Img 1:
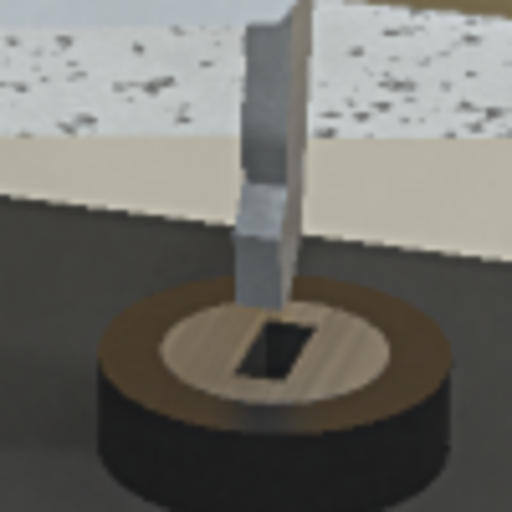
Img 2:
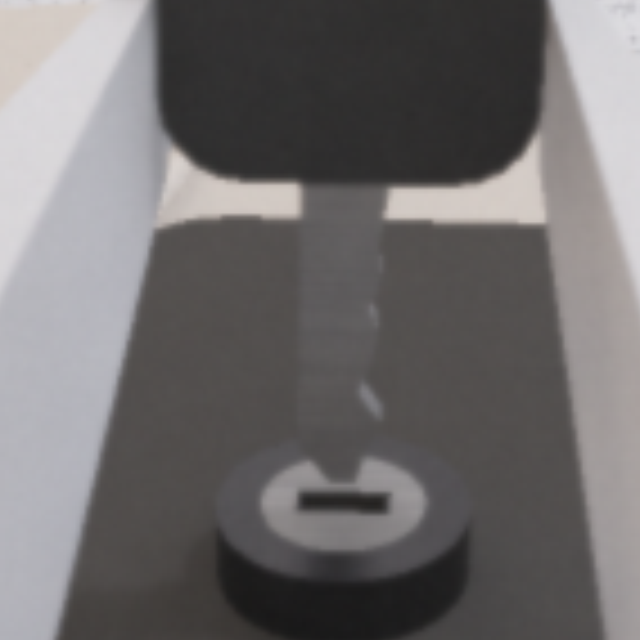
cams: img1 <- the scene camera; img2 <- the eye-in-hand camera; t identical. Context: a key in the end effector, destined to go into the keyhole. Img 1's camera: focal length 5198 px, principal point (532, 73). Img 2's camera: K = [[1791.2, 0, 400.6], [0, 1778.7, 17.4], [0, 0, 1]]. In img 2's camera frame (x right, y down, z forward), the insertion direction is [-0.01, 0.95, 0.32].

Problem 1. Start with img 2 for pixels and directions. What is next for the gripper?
Roll the key 2 degrees clockwise, as seen from its top. Shift the key 0.8 mm farther from the camera. Then push it straight in.
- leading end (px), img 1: (263, 299)
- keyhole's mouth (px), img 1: (275, 351)
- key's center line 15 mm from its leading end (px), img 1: (275, 59)
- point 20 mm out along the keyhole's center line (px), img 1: (281, 27)
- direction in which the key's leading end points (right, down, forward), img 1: [-0.07, 0.91, 0.42]
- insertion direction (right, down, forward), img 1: [-0.04, 0.92, 0.40]
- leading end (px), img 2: (343, 473)
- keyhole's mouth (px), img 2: (343, 502)
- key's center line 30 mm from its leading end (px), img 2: (350, 113)
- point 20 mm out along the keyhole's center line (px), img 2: (343, 275)
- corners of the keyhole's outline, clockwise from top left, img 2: (298, 489), (391, 492), (389, 515), (294, 512)
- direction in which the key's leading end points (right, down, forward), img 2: [-0.03, 0.96, 0.29]
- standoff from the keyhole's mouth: 3.1 mm
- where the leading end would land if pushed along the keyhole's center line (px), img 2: (343, 507)
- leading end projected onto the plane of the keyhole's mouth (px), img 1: (262, 349)
